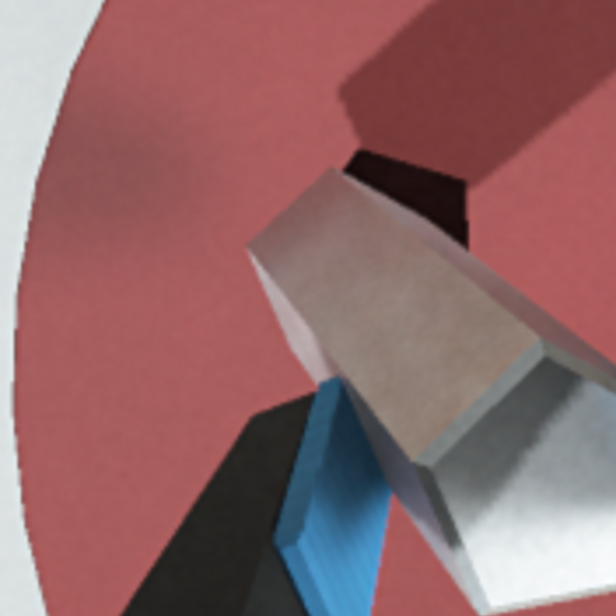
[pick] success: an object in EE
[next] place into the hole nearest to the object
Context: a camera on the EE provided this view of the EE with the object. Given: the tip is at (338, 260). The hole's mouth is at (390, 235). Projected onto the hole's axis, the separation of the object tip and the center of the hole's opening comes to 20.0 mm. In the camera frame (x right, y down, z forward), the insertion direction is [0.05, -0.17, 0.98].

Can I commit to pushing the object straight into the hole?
No. Swing the object's tail end 14° to the left and 13° further from the camera, pivoting on its tip. Turn it 15° anticlockwise, as seen from its tail end. Shift the object 4.2 mm to the right and 3.4 mm further from the camera. Then slide it straight in.
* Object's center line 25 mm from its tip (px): (396, 320)
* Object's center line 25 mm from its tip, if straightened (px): (304, 366)
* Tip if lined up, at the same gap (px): (372, 306)
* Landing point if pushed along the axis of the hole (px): (359, 193)
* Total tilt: 19°
